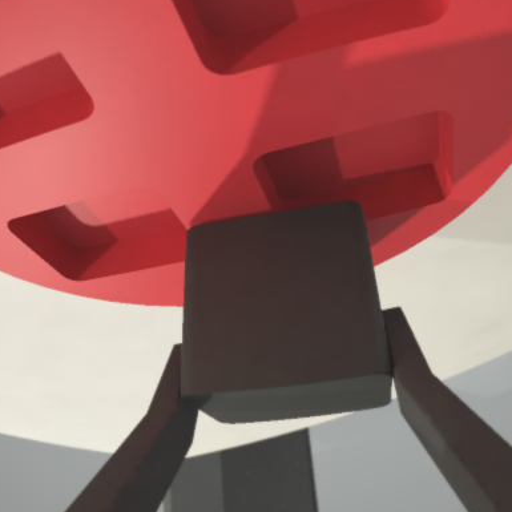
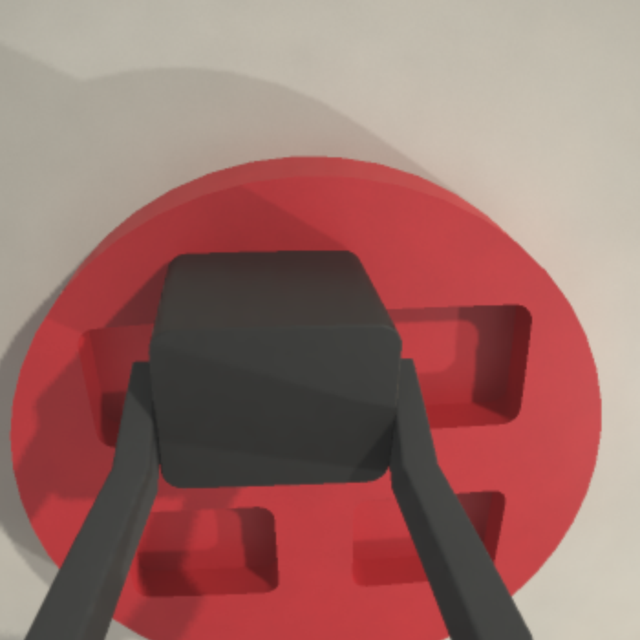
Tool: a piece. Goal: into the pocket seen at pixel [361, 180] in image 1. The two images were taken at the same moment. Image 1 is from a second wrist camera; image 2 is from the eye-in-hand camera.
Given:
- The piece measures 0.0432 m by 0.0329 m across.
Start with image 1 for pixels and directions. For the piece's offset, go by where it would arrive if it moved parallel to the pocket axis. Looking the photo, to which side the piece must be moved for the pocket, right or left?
Right
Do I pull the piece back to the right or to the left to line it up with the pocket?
right
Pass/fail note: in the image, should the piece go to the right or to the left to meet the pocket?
To the right
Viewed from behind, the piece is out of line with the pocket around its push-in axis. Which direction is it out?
Clockwise
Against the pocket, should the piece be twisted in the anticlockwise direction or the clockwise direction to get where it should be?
anticlockwise
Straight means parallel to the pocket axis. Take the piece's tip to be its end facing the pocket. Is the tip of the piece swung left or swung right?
It's swung right.
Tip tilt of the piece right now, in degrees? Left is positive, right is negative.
-2°
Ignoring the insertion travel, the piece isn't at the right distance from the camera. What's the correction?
Bring it closer to the camera.
